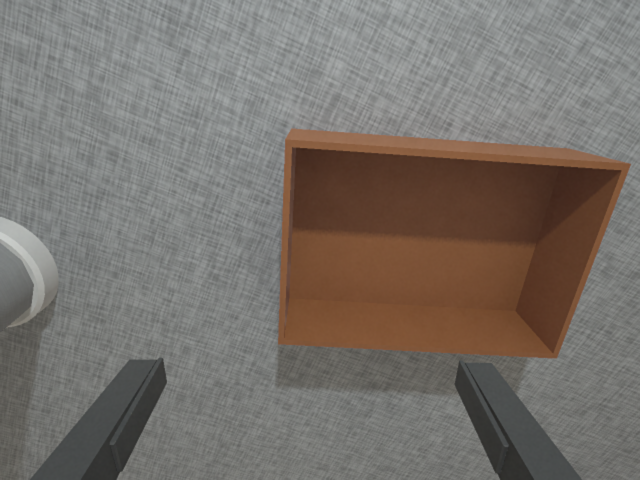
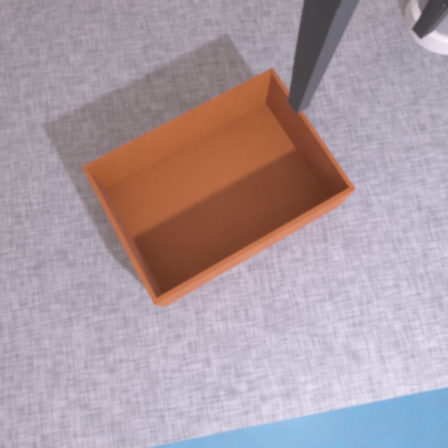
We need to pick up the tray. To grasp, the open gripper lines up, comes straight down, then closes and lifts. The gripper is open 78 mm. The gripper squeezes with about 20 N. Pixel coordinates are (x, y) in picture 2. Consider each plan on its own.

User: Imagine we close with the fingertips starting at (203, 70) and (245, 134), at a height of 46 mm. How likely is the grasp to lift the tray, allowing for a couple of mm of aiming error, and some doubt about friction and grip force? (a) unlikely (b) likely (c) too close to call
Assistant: b

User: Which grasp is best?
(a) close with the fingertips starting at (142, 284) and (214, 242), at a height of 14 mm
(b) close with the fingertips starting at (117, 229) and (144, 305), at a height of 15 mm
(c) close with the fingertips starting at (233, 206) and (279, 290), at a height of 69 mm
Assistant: (a)

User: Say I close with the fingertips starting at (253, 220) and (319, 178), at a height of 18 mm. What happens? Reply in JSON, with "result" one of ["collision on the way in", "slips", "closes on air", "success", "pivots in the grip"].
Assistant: {"result": "collision on the way in"}
